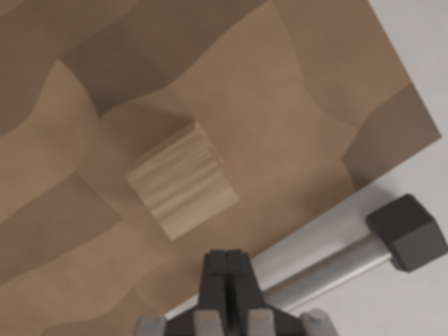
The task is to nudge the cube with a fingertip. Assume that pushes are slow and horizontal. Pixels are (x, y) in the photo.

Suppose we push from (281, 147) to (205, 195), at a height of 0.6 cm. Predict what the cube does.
It slides, and turns clockwise by about 55° (seen from above).
